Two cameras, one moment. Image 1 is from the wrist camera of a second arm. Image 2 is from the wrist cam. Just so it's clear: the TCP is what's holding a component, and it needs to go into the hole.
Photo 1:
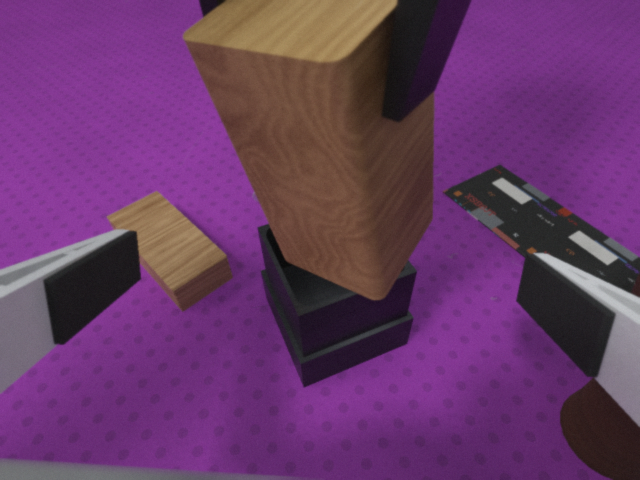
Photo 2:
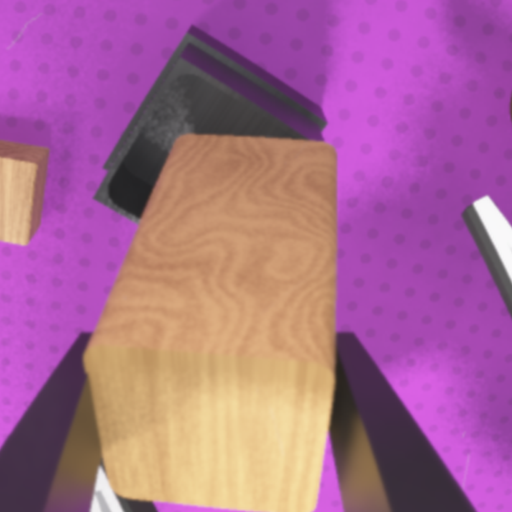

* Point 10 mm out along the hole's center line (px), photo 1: (332, 229)
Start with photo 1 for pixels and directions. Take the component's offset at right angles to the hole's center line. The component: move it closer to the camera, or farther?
Farther
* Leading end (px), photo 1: (358, 236)
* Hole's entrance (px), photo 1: (332, 248)
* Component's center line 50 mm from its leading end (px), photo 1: (331, 108)
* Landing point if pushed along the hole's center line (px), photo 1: (356, 267)
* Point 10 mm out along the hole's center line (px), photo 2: (205, 186)
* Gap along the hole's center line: 16.3 mm
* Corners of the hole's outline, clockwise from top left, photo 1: (262, 228), (357, 198), (410, 269), (301, 310)
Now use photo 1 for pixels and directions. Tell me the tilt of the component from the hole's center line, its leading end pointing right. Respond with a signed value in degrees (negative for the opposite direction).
+10
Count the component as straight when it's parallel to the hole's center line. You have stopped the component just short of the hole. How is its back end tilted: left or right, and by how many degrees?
Left, 10°
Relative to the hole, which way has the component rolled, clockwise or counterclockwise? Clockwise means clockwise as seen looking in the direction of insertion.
Counterclockwise
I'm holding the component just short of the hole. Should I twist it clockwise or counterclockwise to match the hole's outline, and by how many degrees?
Clockwise, 33 degrees.
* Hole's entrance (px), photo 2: (207, 174)
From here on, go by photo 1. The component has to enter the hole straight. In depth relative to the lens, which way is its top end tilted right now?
Toward the lens
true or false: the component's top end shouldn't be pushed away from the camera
false
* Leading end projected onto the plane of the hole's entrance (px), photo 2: (253, 186)
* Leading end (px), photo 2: (254, 208)
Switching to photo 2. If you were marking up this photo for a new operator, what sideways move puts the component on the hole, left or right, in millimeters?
Left, 12.4 mm
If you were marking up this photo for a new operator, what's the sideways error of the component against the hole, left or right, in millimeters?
Right, 12.4 mm
